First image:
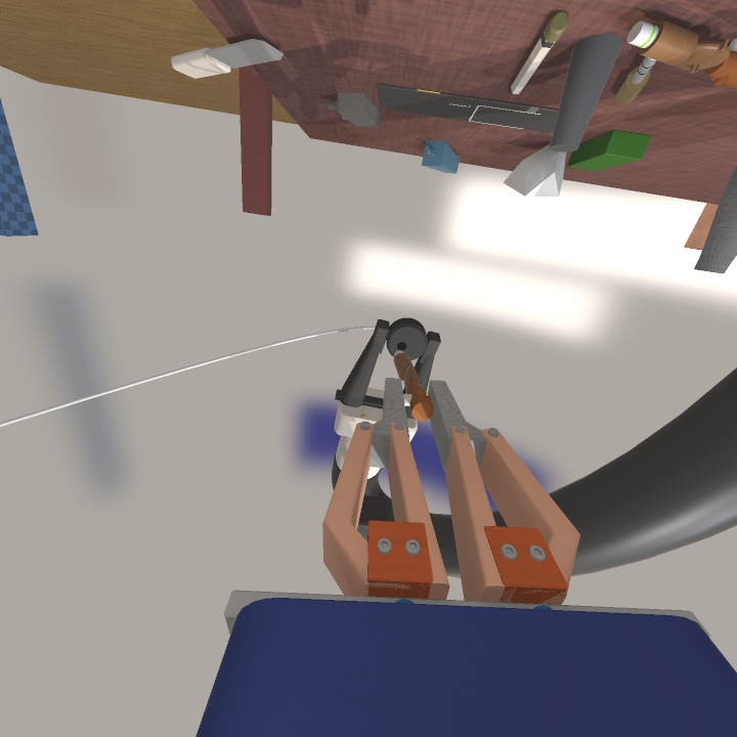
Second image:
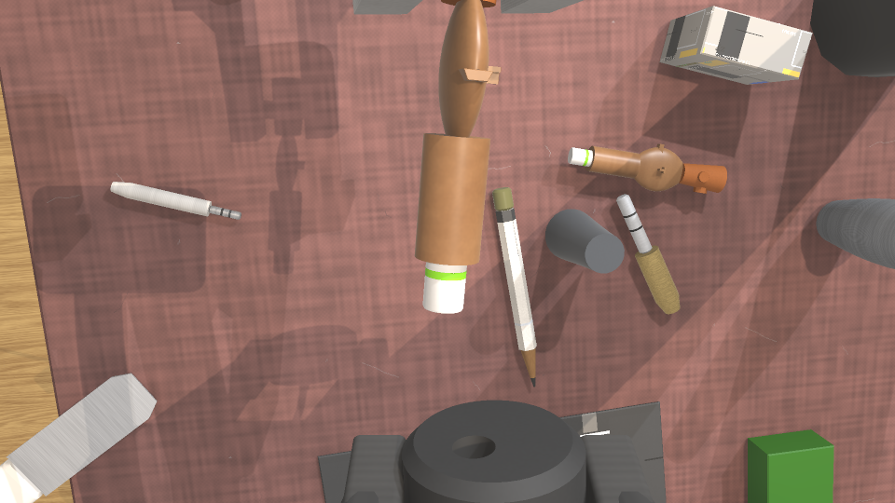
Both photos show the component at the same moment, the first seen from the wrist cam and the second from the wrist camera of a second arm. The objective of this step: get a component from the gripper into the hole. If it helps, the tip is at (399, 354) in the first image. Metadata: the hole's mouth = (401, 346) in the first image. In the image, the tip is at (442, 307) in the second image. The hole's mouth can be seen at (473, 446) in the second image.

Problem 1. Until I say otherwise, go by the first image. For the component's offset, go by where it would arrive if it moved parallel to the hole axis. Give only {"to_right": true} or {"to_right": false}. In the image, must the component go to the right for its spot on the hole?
{"to_right": true}

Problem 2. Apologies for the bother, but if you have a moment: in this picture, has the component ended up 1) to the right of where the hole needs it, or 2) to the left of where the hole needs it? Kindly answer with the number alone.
2

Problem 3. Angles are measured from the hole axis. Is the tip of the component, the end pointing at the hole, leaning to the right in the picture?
No

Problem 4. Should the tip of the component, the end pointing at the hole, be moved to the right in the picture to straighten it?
Yes
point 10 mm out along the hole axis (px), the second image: (471, 397)
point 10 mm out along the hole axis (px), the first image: (402, 351)
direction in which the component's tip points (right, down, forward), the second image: [-0.08, 0.98, 0.19]
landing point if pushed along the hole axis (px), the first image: (398, 340)
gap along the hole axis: 26.2 mm

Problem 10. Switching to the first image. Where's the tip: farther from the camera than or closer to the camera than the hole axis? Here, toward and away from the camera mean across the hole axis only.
closer

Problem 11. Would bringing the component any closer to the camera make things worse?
Yes
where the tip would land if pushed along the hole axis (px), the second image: (450, 436)

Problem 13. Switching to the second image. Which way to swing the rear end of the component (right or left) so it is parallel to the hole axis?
left

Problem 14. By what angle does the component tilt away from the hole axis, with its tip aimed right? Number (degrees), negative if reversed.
-8
